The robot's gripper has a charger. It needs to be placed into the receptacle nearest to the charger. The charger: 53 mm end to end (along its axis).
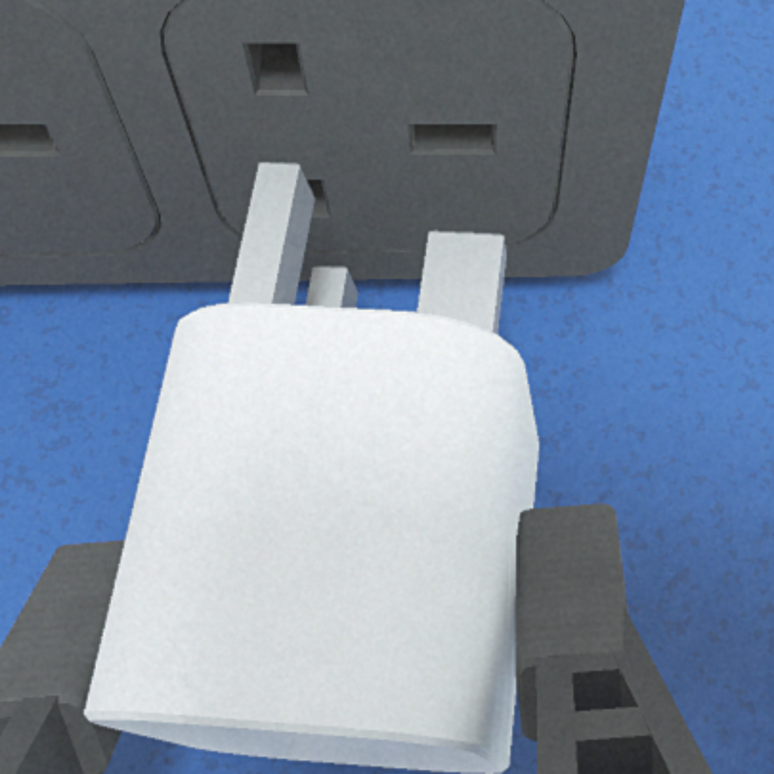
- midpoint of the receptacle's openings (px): (382, 139)
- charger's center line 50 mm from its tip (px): (325, 715)

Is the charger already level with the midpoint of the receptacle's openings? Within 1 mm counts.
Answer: no
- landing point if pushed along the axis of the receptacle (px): (400, 174)
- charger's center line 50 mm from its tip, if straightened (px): (399, 710)

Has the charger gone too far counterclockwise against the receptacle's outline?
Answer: Yes

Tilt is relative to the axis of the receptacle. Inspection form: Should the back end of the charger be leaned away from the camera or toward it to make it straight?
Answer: The back end should be leaned 5° toward the camera.

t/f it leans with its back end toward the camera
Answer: false

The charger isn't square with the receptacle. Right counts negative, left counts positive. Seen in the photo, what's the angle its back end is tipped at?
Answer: 8°

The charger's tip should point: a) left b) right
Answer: a

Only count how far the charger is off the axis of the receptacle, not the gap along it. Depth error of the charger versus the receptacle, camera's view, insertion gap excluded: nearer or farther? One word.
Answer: farther

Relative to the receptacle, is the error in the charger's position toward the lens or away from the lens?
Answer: Away from the lens
